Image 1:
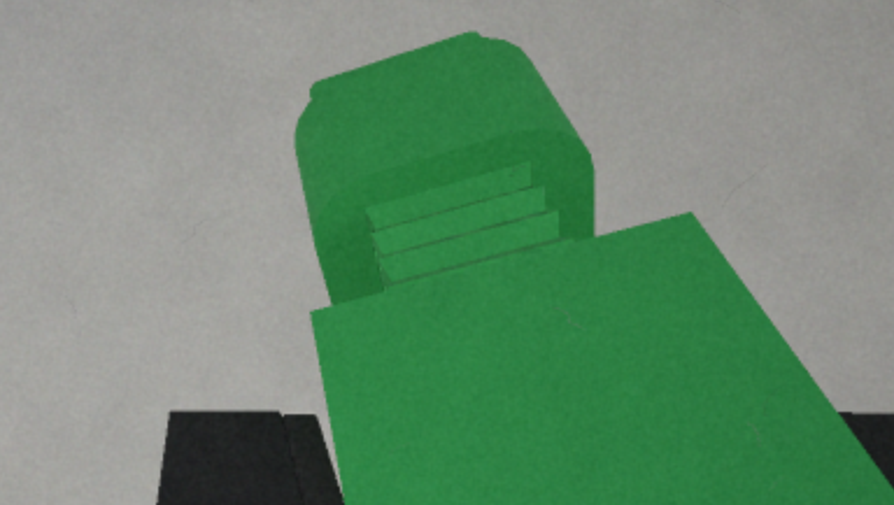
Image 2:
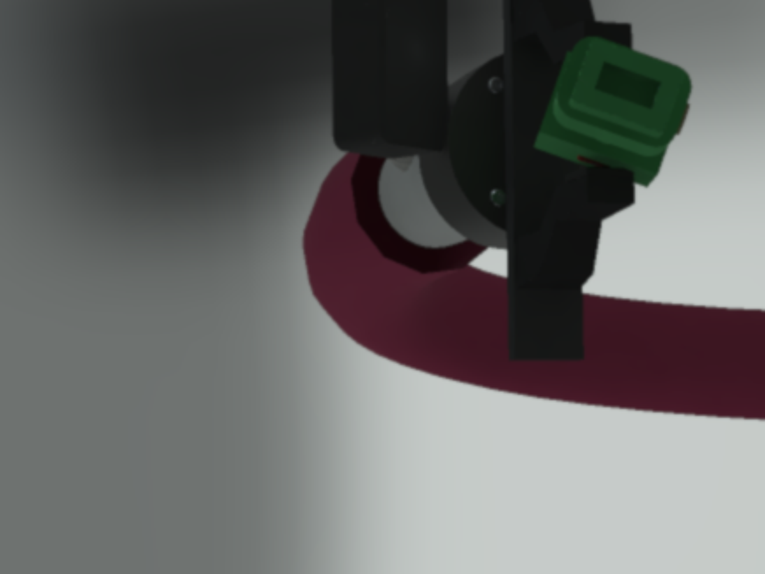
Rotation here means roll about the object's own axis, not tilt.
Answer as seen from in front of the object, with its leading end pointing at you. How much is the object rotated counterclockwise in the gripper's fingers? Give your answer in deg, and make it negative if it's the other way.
-20

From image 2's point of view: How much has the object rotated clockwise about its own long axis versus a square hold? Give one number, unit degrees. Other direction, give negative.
20

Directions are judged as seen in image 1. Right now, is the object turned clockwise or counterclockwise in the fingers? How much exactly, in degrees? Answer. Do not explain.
20° counterclockwise
